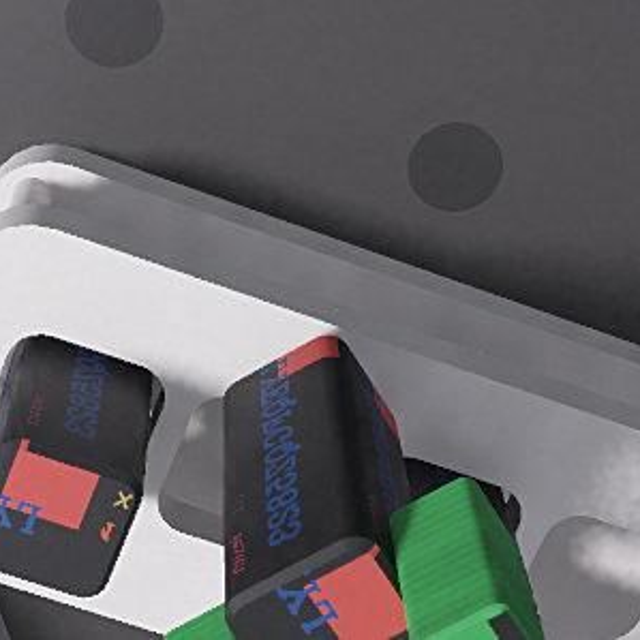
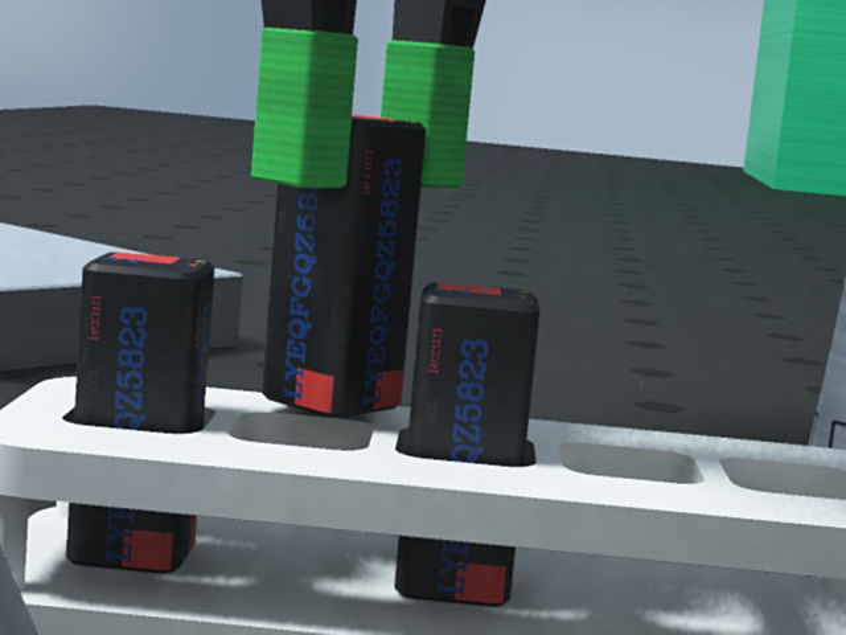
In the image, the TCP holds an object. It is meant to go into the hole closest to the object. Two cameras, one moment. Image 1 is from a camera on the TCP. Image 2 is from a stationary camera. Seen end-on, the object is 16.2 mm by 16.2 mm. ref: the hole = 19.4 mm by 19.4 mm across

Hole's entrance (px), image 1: (251, 480)
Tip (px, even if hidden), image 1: (310, 409)
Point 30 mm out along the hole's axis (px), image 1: (256, 639)
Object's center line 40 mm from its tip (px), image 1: (332, 623)
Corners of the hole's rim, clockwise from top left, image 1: (203, 386), (356, 438), (296, 570), (147, 521)
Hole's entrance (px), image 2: (303, 430)
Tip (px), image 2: (331, 403)
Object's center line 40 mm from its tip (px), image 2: (354, 130)
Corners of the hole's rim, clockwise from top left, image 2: (244, 409), (376, 422), (366, 453), (223, 439)
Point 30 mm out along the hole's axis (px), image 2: (320, 217)
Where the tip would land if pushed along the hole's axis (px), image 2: (330, 414)
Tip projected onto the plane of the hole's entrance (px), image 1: (309, 402)
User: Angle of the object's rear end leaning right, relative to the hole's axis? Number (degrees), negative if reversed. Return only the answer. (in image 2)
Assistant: 0.0
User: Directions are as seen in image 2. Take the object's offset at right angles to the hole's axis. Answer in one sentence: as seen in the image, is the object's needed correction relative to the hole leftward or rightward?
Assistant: Its needed correction is leftward.
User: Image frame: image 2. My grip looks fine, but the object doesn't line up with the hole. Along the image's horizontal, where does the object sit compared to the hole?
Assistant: To the right of it.
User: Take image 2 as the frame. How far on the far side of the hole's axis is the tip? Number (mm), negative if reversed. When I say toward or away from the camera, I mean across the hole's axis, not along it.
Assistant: 11.8
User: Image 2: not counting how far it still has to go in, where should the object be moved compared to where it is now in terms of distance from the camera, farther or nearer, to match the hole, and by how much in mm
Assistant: nearer, 11.8 mm
